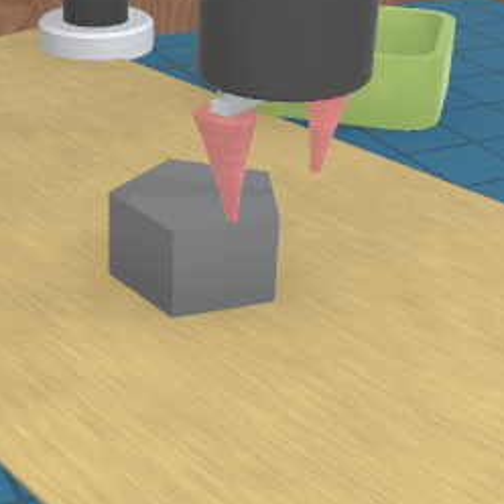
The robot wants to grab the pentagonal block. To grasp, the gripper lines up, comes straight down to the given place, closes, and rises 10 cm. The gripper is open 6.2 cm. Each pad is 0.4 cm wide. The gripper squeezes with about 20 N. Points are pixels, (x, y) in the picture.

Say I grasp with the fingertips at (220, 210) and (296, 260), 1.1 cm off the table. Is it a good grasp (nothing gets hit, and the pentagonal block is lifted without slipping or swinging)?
No
